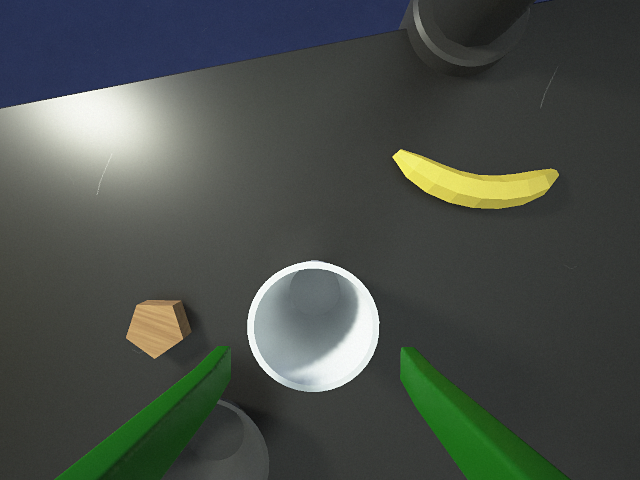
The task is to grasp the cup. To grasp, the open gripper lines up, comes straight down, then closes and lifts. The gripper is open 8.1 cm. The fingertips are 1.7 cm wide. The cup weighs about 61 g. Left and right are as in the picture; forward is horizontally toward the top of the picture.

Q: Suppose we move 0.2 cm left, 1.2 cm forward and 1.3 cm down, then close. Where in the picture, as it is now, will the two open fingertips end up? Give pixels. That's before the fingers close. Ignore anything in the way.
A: (234, 329) and (390, 330)

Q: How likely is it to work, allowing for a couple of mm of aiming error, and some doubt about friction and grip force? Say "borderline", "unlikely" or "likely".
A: unlikely

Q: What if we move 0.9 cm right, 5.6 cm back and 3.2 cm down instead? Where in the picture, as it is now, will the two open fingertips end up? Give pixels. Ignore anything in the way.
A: (263, 431) and (399, 431)

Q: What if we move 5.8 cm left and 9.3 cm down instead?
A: (190, 309) and (294, 310)

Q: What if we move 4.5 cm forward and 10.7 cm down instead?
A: (266, 250) and (366, 250)

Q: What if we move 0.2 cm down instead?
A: (232, 361) and (399, 362)

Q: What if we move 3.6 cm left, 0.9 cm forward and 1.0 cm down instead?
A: (165, 337) and (325, 338)

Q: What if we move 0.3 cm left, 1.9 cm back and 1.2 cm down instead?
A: (231, 389) and (387, 389)

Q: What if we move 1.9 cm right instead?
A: (270, 363) and (439, 363)
